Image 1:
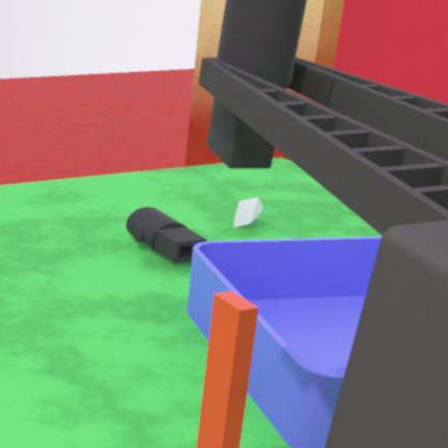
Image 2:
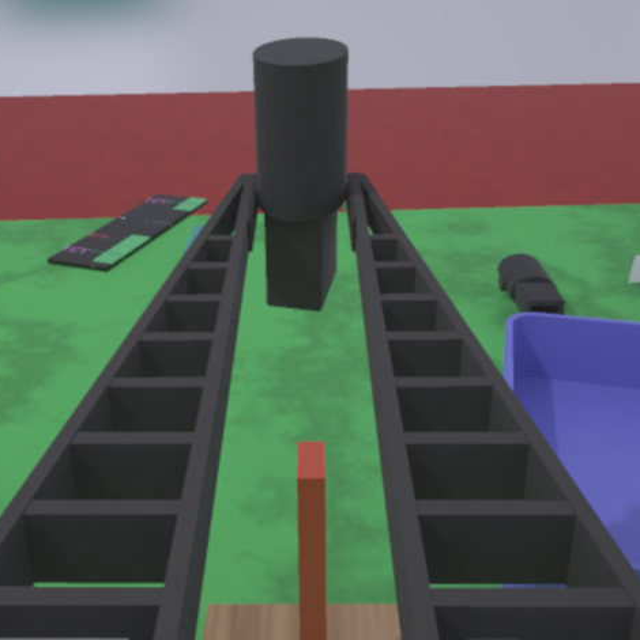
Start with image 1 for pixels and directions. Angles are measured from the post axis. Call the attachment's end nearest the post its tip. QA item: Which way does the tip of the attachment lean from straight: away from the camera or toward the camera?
The tip leans 4° away from the camera.
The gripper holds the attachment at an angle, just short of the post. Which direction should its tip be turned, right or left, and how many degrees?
Right, 3 degrees
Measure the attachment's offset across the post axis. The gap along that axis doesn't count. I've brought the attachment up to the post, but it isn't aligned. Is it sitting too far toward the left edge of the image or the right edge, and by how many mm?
The left edge, 4 mm
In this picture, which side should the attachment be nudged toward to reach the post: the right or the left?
It should be nudged toward the right.
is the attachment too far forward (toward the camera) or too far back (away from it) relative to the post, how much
too far back, 4 mm
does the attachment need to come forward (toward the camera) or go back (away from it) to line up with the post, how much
forward, 4 mm
